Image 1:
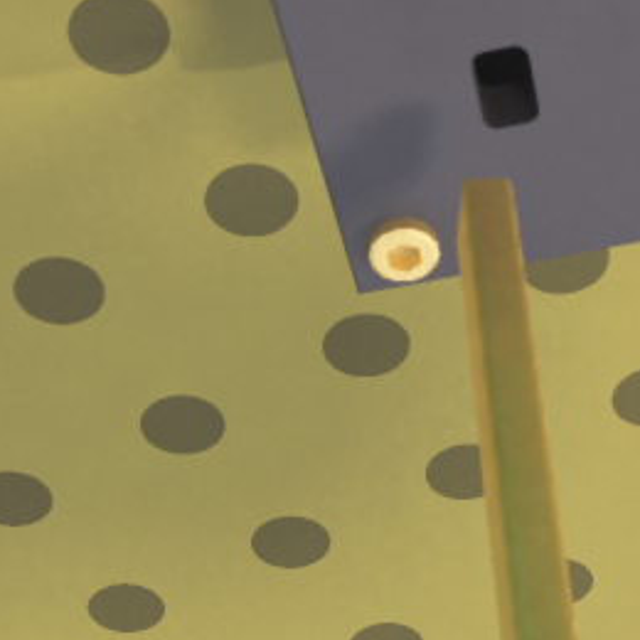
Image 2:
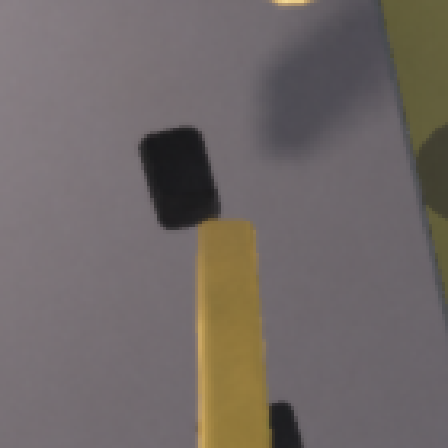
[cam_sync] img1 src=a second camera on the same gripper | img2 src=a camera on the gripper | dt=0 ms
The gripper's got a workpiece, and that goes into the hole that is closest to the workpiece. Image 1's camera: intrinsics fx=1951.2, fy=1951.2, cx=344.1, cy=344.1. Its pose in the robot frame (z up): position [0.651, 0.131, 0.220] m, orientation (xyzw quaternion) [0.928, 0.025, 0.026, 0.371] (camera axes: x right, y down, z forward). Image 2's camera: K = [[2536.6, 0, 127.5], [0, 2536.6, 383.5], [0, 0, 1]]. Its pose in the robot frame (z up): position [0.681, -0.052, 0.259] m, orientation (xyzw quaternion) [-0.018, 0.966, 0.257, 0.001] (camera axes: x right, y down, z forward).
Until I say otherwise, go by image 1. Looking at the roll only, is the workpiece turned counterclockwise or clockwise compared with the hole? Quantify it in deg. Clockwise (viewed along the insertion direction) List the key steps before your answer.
Across its tip, its midline runs from x=464, y=210 to x=503, y=210
Matched to the hole, that would run from x=464, y=214 to x=503, y=206
So it's rolled about 14° clockwise
Answer: Clockwise, 14°
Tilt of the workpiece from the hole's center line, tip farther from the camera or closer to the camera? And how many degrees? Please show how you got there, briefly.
Tip at x=483, y=210
30 mm back along its center line: x=518, y=482
If it were straight, that would be at x=518, y=482
The difference has a component of 0.0 px closer to the camera
At about 9.5 px/mm, that's 0.0 / 9.5 = 0.0 mm
Its tail end leans asin(0.0 / 30) = 0° that way
Answer: 0°
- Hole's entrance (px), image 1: x=505, y=88
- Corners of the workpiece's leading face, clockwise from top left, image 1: x=467, y=178, x=506, y=179, x=499, y=241, x=461, y=241
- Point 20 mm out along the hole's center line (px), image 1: x=527, y=236
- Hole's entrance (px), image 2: x=179, y=178
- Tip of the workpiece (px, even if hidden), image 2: x=225, y=264
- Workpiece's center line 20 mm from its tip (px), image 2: x=232, y=405
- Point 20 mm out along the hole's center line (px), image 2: x=181, y=300
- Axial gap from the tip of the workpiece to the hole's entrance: 15.9 mm
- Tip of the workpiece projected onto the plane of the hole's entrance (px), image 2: x=221, y=170
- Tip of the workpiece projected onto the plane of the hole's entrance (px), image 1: x=469, y=94
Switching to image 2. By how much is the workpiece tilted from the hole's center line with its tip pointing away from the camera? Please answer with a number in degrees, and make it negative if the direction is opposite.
0
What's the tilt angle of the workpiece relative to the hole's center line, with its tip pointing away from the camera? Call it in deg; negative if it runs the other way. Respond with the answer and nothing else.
0
